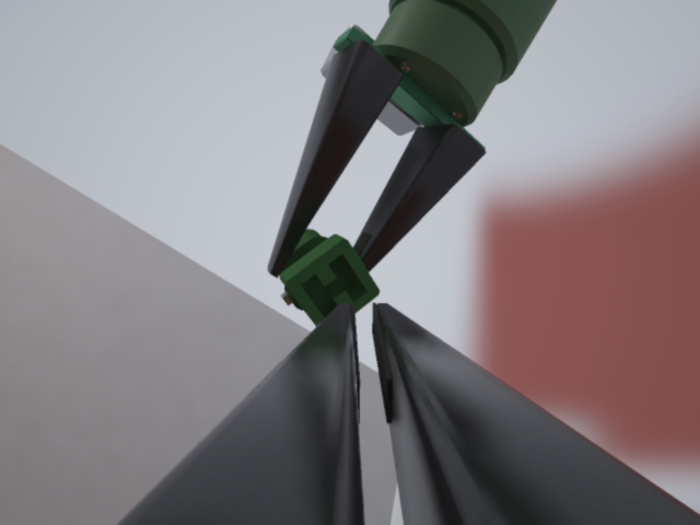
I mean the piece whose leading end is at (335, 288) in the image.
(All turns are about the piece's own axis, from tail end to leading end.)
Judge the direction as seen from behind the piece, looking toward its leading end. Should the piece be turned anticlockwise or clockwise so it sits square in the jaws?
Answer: Clockwise
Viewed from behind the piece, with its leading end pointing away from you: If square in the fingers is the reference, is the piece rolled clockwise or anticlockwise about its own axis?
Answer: Anticlockwise
